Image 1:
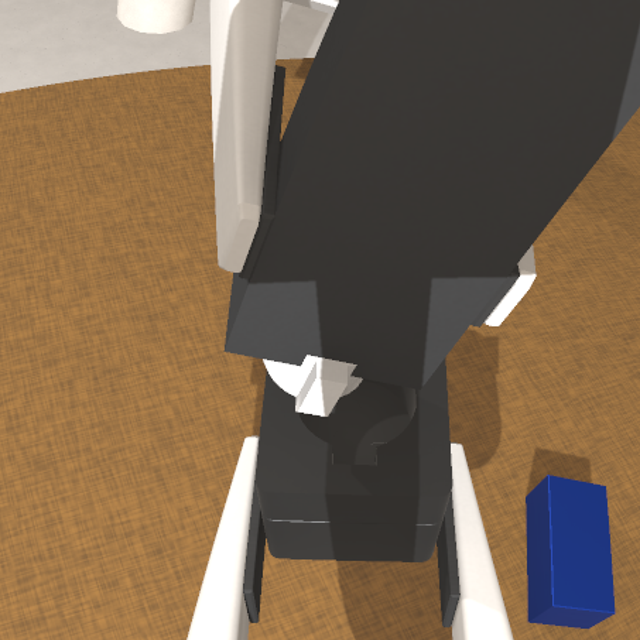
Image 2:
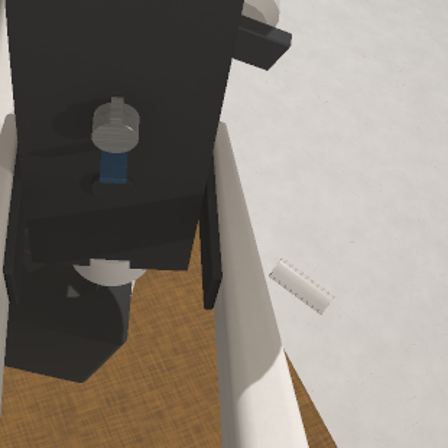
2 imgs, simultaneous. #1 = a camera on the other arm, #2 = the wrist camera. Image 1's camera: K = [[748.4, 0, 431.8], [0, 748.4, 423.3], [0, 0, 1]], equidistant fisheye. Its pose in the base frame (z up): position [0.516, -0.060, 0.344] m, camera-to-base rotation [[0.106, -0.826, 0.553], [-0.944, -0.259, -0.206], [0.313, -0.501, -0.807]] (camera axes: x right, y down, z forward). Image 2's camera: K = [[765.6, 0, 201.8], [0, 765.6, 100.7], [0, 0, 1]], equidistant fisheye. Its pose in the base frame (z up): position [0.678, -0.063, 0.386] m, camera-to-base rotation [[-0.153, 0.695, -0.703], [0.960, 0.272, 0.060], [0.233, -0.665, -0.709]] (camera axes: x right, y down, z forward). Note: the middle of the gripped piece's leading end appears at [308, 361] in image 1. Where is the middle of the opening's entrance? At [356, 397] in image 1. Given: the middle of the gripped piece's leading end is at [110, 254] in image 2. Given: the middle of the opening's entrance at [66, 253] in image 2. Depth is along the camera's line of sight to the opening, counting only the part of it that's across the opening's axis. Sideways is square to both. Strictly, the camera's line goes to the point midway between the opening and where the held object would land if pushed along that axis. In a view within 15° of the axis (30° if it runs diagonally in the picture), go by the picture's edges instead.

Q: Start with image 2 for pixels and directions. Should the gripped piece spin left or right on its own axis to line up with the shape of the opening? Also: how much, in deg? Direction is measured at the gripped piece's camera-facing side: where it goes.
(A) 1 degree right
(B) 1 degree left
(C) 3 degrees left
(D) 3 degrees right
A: C
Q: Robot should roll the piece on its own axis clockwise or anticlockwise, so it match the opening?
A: clockwise
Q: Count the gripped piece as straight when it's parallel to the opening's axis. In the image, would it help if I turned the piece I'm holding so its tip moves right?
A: No
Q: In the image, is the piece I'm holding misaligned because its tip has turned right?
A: Yes
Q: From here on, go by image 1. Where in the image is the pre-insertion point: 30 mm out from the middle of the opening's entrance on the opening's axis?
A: [363, 275]
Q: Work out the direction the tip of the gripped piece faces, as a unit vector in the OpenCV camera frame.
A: [-0.42, 0.50, 0.76]
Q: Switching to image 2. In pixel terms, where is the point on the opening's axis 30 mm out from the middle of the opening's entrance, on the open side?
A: [111, 184]
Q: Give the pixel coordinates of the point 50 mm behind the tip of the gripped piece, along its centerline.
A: [118, 100]
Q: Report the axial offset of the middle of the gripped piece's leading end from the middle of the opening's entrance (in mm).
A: 7.4 mm
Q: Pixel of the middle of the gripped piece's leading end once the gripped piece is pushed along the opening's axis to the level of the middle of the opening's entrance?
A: [99, 269]
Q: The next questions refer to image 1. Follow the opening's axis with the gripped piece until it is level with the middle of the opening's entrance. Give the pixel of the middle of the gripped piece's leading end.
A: [309, 387]
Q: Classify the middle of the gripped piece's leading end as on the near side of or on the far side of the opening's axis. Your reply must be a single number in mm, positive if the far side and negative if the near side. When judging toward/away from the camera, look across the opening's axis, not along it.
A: 2.0
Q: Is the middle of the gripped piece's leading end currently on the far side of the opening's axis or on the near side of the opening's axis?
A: far side
